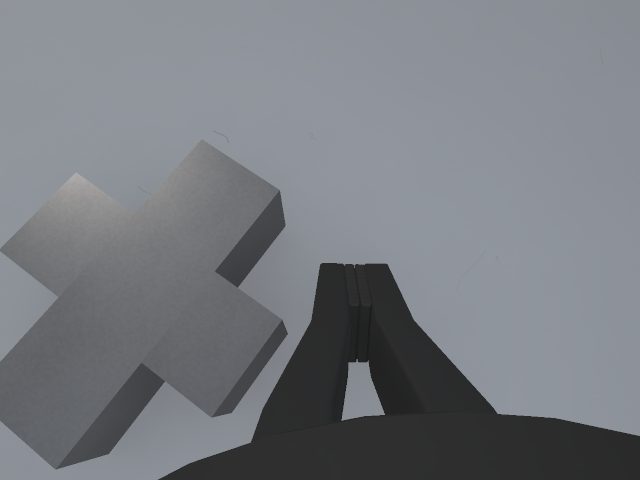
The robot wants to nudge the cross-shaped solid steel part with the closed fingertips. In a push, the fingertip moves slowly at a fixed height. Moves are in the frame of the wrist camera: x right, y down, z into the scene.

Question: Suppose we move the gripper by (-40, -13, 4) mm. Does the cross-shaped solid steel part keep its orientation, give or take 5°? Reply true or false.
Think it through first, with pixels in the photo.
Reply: The push goes from (352, 291) to (200, 238).
In the photo, it goes mostly left.
The center of mass is at (155, 295). Projected to the push's height, it's at (159, 297).
The push's line passes above the center of mass.
Pushing left, above the center of mass, turns it counterclockwise.
Answer: false
